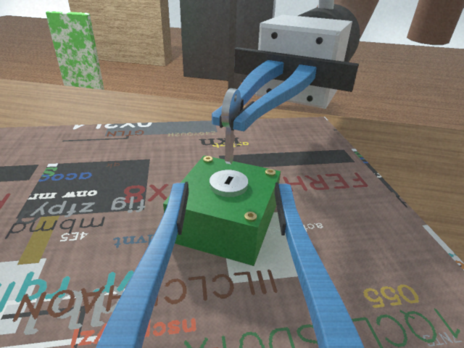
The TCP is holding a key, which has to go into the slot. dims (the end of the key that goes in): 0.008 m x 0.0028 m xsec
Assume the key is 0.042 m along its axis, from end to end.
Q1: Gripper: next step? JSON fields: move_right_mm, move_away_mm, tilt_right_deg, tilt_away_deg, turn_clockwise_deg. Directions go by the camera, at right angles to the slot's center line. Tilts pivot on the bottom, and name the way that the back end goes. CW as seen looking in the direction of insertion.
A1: {"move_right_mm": 0.0, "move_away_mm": 0.0, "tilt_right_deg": 0, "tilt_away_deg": 0, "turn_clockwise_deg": 0}
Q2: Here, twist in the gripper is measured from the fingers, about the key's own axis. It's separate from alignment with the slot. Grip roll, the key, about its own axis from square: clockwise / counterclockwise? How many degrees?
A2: Can't tell exactly from this view: somewhere between 9 deg clockwise and 21 deg counterclockwise. I'd look again from closer, or from another side.
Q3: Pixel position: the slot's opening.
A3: (228, 180)
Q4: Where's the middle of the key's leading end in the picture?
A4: (229, 162)
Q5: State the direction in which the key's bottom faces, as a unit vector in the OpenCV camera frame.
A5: [-0.04, 0.83, 0.55]
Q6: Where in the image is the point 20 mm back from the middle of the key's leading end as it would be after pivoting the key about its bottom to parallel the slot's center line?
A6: (230, 130)
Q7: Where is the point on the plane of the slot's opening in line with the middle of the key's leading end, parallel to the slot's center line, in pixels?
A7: (228, 180)
